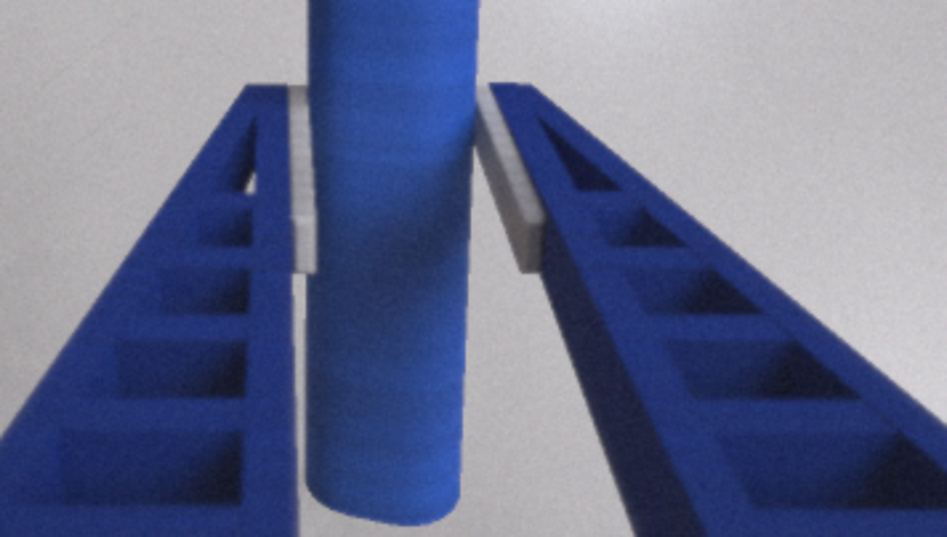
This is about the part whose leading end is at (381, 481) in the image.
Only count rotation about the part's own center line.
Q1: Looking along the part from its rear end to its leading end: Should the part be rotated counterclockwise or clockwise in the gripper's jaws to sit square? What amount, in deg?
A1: Counterclockwise, 16°
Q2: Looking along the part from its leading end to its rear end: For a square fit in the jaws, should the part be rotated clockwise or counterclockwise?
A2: Clockwise
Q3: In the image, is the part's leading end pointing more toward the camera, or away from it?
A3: Away
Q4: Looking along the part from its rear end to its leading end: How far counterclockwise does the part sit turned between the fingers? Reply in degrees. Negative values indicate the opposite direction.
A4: -16
